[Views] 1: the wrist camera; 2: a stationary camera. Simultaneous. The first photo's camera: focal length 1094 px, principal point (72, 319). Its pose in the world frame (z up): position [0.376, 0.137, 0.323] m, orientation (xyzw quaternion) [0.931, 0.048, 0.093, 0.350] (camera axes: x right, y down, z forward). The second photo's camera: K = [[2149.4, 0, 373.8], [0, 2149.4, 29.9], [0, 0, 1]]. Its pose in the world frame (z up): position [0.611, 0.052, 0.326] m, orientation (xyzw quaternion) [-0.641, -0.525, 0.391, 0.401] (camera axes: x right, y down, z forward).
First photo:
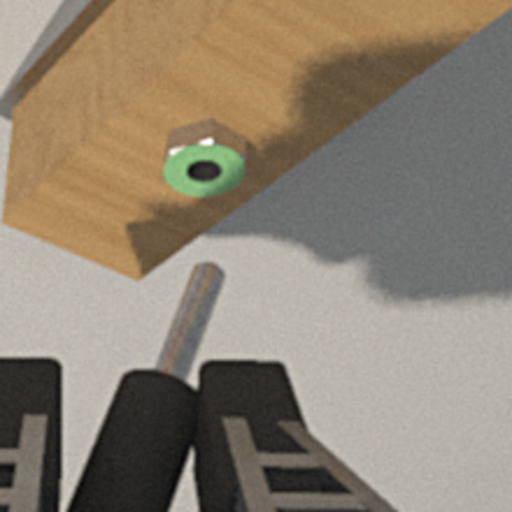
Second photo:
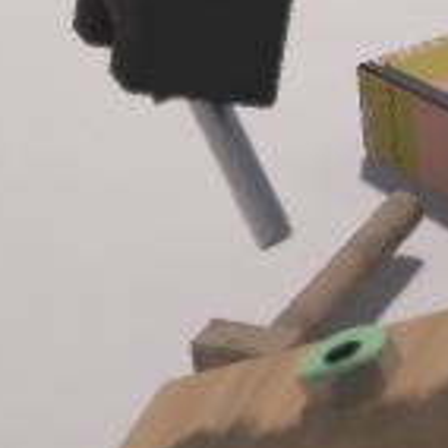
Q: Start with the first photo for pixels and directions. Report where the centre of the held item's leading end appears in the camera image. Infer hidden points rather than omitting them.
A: (211, 269)
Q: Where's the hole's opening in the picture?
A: (204, 170)
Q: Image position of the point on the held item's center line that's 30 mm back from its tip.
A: (125, 490)
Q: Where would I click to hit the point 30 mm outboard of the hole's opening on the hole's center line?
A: (208, 385)
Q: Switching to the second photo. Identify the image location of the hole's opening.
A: (342, 352)
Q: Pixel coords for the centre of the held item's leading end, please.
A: (278, 244)
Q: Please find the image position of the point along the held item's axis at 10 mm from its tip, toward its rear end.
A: (234, 154)
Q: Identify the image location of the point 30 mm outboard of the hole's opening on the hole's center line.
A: (221, 95)
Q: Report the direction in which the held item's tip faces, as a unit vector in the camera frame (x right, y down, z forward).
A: [0.44, 0.90, -0.06]
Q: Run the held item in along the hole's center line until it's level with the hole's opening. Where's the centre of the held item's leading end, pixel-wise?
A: (333, 360)
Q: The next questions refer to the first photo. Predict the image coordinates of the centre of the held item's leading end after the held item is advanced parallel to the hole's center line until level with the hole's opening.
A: (209, 177)
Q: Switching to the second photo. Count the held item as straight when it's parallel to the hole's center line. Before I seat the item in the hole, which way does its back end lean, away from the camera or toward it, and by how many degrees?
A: Away from the camera, by 18 degrees.
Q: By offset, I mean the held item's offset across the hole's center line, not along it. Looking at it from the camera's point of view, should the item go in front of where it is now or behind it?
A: behind
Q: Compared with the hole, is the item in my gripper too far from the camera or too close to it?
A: It's too close to the camera.
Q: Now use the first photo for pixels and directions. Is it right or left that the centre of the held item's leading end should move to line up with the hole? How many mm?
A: Left, 1 mm
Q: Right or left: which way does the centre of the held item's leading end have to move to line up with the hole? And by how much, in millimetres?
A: Left, 1 mm
